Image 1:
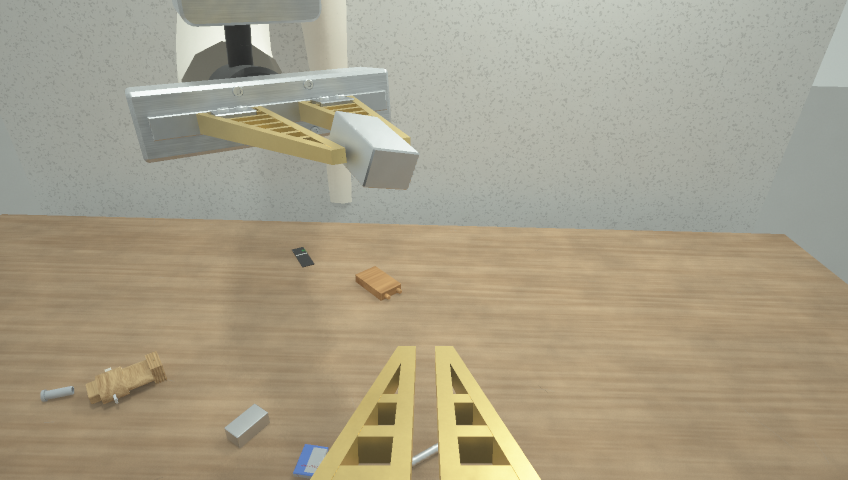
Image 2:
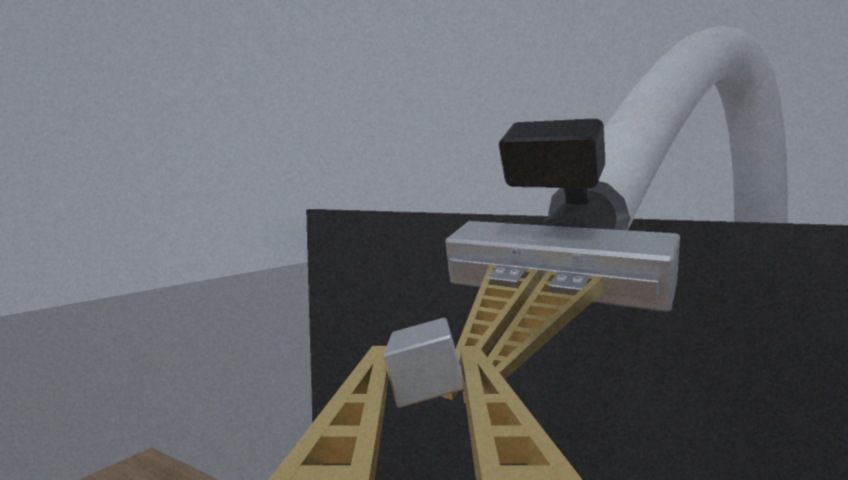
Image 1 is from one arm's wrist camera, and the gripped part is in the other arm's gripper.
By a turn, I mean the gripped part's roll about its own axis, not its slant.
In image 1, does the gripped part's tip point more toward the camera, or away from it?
toward
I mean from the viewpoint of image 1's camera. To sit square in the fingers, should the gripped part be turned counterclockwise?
yes
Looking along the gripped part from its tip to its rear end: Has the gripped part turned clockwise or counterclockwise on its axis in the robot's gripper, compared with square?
clockwise
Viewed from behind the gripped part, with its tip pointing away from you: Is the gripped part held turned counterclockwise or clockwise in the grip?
counterclockwise
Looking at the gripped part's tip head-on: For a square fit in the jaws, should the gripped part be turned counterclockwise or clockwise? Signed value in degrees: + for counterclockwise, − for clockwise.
16
